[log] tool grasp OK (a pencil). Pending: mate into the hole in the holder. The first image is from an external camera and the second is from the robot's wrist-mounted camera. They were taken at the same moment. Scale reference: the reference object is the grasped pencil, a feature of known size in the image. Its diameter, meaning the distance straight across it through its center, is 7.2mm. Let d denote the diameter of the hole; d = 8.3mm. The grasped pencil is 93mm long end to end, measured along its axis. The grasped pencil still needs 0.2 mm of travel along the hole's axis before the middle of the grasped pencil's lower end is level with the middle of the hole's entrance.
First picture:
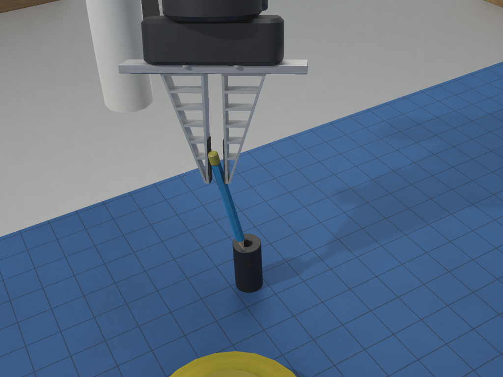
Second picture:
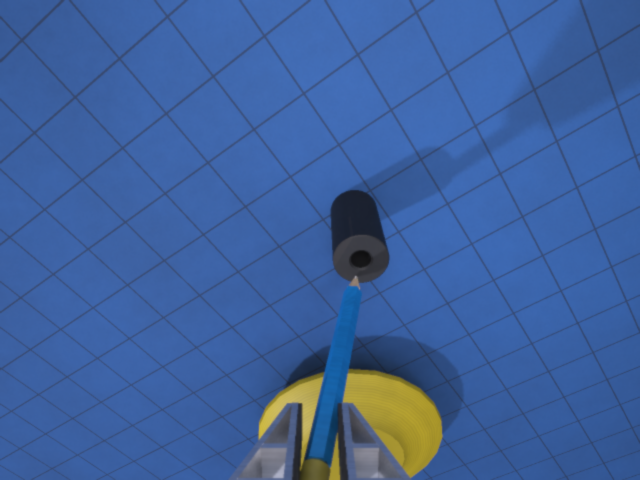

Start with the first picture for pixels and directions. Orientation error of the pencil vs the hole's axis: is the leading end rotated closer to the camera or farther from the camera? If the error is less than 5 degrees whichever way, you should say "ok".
ok
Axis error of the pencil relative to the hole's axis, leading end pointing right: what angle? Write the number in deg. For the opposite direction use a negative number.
+11
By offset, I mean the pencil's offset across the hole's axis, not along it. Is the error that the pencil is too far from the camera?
No
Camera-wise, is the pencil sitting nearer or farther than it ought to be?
nearer
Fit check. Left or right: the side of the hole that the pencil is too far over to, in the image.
Left
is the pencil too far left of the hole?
yes
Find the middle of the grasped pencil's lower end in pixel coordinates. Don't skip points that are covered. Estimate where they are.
(243, 249)
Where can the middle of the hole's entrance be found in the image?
(246, 242)
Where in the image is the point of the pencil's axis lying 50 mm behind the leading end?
(227, 200)
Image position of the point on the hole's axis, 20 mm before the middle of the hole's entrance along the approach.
(245, 223)
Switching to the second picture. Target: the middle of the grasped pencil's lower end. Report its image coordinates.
(356, 276)
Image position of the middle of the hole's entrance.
(361, 260)
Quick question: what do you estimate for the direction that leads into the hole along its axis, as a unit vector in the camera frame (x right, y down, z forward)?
[0.00, -0.49, 0.87]
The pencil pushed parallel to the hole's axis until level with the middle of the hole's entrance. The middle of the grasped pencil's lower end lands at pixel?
(356, 276)
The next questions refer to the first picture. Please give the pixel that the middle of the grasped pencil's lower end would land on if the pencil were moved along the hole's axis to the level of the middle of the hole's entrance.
(243, 249)
